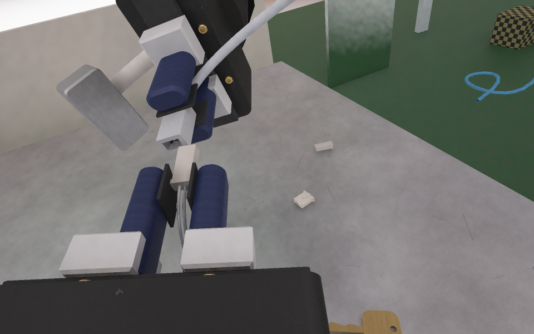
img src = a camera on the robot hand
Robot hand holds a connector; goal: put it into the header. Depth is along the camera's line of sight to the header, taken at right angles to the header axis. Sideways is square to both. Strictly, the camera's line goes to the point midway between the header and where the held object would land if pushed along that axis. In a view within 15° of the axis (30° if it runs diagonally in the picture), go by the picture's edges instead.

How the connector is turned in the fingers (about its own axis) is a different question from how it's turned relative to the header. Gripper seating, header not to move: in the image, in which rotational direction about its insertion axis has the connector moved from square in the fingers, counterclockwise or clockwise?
Counterclockwise

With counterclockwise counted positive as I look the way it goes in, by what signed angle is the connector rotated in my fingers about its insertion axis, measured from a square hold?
10°

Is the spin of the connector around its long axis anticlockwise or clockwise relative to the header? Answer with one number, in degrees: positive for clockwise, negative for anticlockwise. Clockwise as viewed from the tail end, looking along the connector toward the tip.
8

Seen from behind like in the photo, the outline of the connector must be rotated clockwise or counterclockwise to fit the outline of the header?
counterclockwise

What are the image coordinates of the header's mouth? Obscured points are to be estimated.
(173, 144)

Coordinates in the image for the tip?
(189, 148)

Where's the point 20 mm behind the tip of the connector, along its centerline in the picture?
(183, 185)

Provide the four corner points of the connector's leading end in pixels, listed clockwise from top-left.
(178, 146), (195, 143), (199, 150), (183, 153)

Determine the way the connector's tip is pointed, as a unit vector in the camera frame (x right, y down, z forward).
[-0.03, -0.78, 0.62]

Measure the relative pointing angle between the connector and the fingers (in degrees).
4°

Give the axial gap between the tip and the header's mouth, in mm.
2.2 mm

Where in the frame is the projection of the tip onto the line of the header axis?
(172, 148)

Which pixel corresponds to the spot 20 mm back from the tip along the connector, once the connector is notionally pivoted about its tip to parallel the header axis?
(182, 183)

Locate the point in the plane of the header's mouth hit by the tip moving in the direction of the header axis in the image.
(189, 145)
